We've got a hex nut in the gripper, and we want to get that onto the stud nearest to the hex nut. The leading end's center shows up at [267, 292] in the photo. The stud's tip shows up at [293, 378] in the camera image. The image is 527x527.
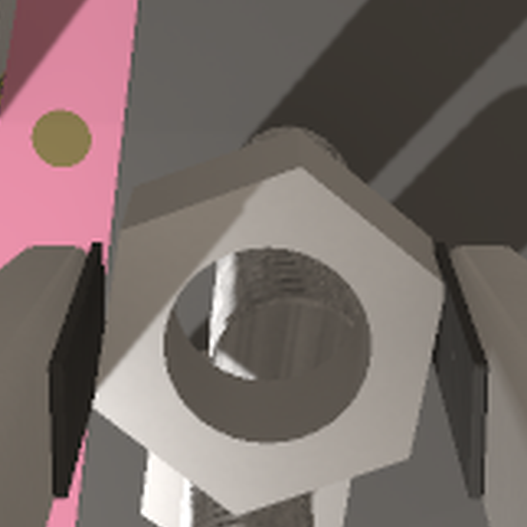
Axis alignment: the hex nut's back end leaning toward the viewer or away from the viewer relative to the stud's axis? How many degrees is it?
1 deg toward

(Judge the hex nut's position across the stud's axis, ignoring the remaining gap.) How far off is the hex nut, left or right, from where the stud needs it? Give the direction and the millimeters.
2 mm left

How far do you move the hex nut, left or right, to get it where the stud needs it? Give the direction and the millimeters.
2 mm right

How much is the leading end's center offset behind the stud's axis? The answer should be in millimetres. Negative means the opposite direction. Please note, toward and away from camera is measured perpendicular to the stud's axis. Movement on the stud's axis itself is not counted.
-10

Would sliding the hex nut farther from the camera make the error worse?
No
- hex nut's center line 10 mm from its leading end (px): [267, 331]
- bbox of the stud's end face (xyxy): [213, 304, 372, 451]
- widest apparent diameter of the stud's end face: 159 px
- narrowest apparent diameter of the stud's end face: 146 px
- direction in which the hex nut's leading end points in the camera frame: [0.00, -0.28, 0.96]
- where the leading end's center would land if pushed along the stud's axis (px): [267, 275]
